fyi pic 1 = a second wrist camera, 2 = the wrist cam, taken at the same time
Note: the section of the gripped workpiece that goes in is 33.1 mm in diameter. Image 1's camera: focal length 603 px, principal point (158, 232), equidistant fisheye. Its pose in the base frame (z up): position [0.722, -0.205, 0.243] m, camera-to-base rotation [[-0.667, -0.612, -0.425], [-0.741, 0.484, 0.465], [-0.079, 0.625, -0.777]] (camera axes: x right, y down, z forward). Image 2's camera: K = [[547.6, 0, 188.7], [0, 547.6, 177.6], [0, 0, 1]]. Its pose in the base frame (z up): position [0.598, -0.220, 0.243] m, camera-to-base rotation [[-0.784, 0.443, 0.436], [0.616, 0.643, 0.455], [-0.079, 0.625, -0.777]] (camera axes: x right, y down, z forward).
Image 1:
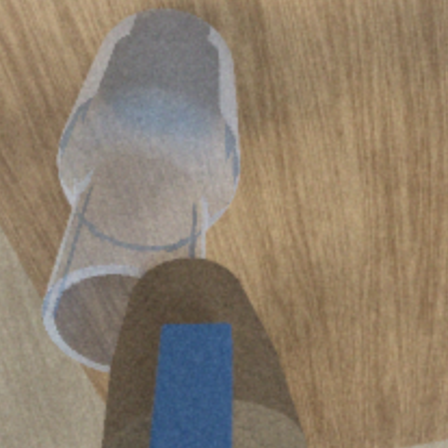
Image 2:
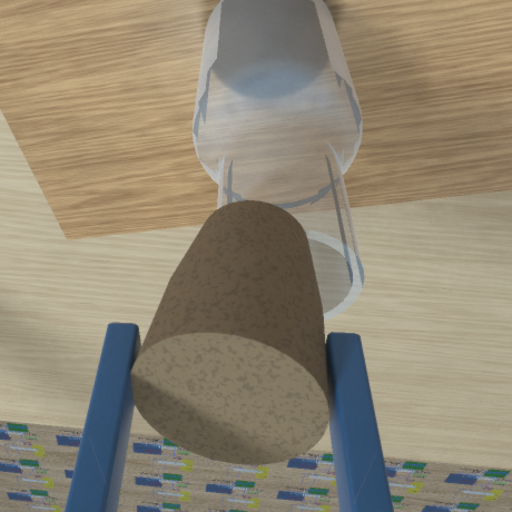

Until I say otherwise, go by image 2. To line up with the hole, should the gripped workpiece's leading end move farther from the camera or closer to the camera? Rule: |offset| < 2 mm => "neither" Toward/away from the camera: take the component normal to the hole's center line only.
Farther

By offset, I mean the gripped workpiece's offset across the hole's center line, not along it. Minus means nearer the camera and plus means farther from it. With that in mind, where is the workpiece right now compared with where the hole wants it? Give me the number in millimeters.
-17.5 mm

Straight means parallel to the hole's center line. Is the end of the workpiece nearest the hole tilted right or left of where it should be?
right

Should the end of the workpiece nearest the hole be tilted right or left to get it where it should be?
left

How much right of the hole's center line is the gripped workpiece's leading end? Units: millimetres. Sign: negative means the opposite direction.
-8.0

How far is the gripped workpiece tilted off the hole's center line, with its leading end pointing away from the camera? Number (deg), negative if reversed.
8
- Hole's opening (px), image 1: (121, 325)
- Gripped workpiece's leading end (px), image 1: (187, 306)
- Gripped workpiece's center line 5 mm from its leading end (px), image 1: (188, 320)
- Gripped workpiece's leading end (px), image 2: (253, 245)
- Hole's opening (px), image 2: (287, 282)
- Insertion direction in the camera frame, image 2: [0.08, -0.63, 0.78]
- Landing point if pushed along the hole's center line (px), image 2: (253, 235)
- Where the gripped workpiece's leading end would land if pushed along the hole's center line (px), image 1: (187, 296)

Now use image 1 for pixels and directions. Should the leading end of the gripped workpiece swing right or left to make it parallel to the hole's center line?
Right

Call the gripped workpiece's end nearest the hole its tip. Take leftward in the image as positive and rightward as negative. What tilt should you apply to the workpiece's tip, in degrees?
-5°

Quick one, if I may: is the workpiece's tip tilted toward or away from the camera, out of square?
Away
